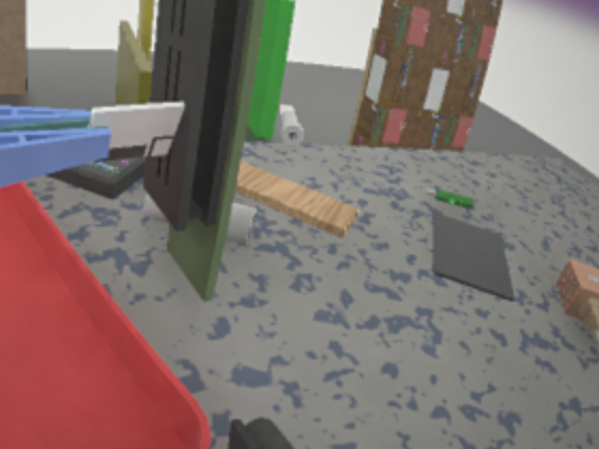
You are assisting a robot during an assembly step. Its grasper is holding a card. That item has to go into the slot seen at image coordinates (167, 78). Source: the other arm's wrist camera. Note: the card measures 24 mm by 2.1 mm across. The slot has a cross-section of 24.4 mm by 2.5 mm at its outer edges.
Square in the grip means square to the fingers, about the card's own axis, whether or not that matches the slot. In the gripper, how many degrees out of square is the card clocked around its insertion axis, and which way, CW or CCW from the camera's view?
8.9° CW
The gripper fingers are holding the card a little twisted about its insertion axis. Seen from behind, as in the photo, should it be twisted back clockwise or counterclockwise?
Counterclockwise
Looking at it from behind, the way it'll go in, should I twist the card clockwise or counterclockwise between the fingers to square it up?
counterclockwise
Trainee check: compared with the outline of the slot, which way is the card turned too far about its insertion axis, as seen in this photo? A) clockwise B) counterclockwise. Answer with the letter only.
A
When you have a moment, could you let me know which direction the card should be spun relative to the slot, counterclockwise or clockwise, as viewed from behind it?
Counterclockwise
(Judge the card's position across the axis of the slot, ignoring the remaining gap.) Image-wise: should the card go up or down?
Up
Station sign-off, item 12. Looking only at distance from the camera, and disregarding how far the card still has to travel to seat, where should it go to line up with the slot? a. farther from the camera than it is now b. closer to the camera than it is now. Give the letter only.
a
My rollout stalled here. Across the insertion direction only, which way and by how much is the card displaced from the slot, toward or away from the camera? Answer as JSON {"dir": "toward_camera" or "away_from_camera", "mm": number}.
{"dir": "toward_camera", "mm": 5.4}
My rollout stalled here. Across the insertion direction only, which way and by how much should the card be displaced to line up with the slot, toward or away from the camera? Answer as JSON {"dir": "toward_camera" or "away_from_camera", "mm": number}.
{"dir": "away_from_camera", "mm": 5.4}
